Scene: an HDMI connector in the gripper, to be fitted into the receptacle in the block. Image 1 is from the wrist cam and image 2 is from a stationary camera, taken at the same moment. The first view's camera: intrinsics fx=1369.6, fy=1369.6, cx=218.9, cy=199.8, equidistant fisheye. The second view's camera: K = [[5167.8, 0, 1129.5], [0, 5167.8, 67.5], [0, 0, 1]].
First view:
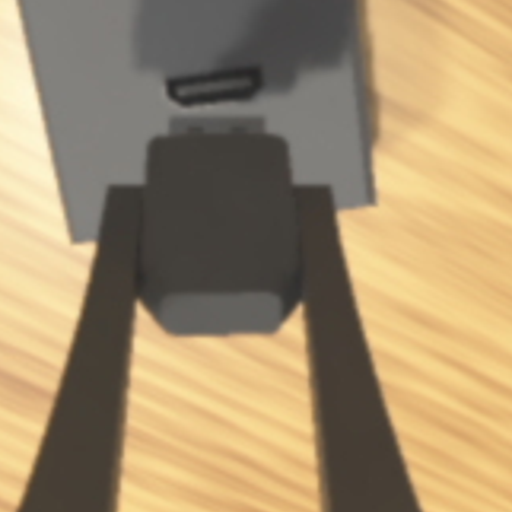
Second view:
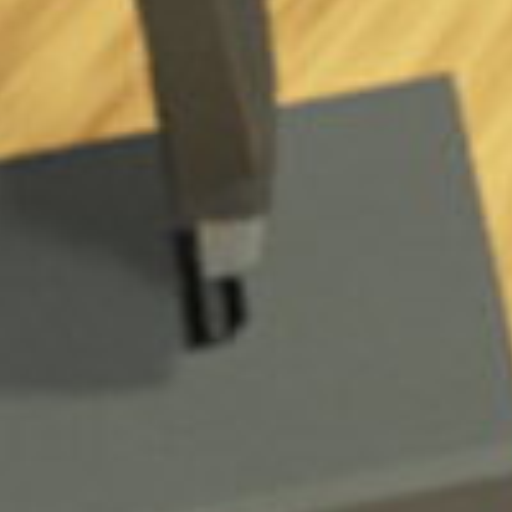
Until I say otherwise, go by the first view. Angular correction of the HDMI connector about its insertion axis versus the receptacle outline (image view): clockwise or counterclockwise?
counterclockwise

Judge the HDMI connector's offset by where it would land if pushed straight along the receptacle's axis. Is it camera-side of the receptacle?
No.

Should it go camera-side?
Yes.

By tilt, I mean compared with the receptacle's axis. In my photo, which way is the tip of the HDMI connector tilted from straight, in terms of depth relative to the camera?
Toward the camera

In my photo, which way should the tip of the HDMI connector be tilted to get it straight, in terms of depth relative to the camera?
Away from the camera
